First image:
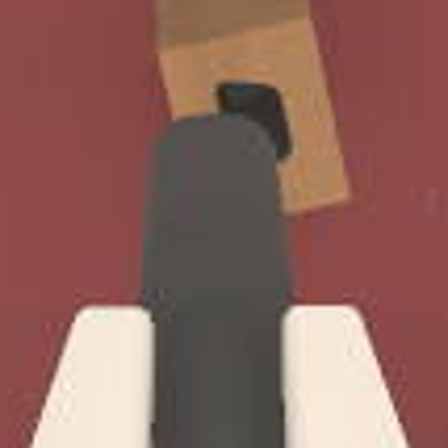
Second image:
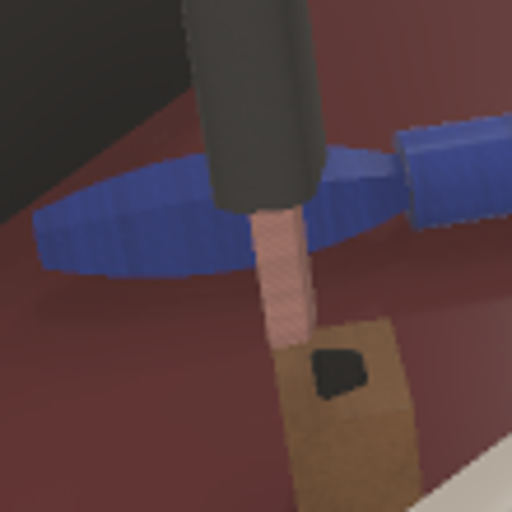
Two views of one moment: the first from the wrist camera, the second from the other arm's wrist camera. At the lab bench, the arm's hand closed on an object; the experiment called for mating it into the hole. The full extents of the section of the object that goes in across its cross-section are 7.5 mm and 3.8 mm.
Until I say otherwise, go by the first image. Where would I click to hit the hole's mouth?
(255, 127)

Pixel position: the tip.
(212, 166)

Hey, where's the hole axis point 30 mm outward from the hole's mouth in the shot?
(276, 296)

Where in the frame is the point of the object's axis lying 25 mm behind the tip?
(214, 266)

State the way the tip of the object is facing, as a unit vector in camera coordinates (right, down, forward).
[0.02, -0.39, 0.92]

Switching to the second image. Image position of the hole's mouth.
(339, 370)

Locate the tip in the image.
(294, 330)

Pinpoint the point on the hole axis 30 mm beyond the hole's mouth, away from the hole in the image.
(302, 99)

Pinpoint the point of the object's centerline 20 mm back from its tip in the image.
(266, 135)

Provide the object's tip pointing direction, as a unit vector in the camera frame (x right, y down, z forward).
[0.04, 0.88, 0.47]

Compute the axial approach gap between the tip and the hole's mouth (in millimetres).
6

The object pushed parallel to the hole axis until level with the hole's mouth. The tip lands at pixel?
(301, 377)

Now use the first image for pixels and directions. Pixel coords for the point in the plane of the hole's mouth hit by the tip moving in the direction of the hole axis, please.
(210, 138)

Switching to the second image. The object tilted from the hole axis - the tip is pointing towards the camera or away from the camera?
Towards

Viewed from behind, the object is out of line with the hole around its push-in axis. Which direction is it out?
Clockwise

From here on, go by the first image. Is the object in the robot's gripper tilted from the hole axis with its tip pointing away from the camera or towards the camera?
Away

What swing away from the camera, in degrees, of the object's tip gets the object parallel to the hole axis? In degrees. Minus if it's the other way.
-8.0

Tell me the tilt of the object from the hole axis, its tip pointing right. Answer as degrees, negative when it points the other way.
0.7
